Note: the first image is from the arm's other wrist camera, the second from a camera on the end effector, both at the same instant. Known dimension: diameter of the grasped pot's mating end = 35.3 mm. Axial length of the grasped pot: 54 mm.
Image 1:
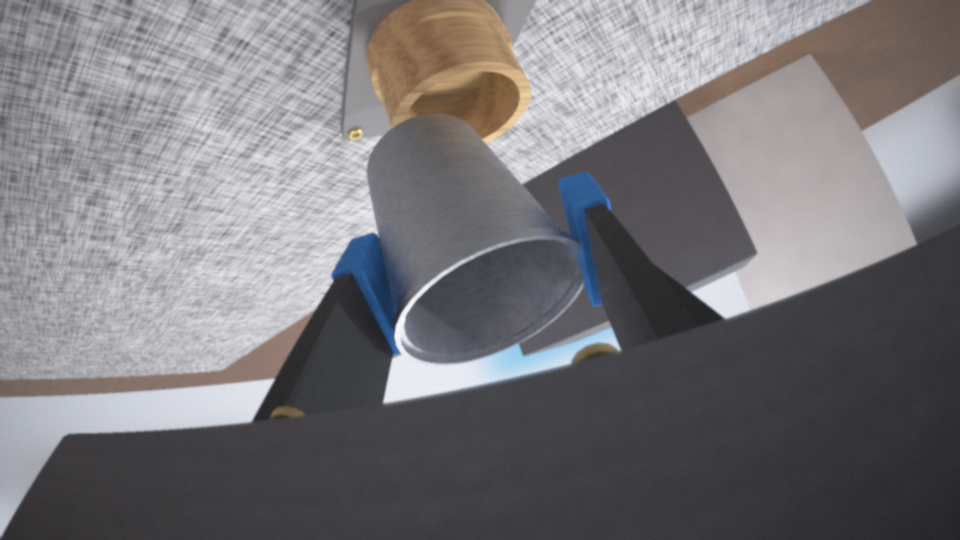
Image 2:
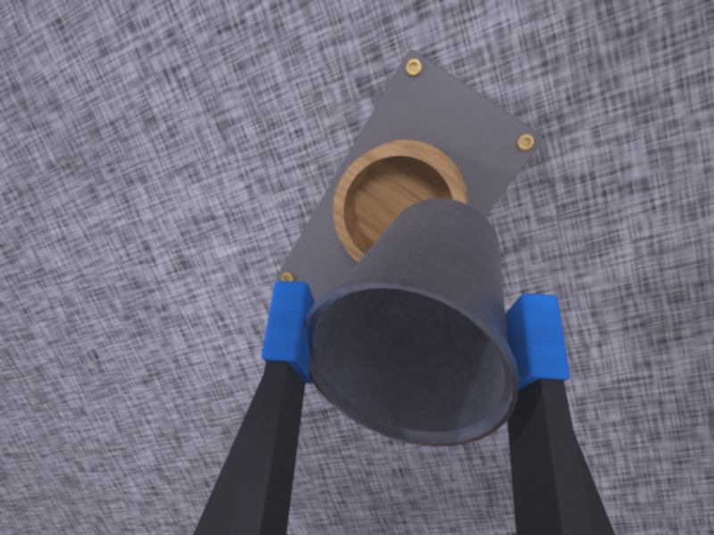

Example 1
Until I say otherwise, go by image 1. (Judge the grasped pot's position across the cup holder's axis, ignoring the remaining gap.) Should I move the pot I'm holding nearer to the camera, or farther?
I should move it farther.
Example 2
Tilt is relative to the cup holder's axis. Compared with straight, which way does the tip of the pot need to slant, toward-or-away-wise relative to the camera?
Toward the camera
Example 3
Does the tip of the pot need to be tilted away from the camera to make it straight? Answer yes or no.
no
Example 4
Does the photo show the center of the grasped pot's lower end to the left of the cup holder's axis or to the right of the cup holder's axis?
Left
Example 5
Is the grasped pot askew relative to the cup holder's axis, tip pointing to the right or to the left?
Left
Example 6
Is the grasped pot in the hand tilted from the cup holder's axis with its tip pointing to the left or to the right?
Left
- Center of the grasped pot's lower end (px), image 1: [424, 164]
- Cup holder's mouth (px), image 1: [463, 113]
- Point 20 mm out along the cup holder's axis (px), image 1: [483, 162]
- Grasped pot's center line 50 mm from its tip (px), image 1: [491, 298]
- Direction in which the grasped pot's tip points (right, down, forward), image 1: [-0.38, -0.74, 0.55]
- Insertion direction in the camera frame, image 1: [-0.32, -0.91, 0.27]
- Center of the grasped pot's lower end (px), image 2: [440, 250]
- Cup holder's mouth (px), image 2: [397, 213]
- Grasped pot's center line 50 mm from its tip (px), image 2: [403, 362]
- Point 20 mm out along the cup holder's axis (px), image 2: [390, 222]
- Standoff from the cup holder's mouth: 17.5 mm
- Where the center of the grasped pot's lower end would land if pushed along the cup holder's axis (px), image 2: [440, 239]
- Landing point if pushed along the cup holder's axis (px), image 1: [410, 120]
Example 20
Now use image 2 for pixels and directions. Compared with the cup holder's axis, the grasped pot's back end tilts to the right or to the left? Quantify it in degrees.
Left, 8°
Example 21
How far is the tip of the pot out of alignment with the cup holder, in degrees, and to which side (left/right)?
8 degrees, right
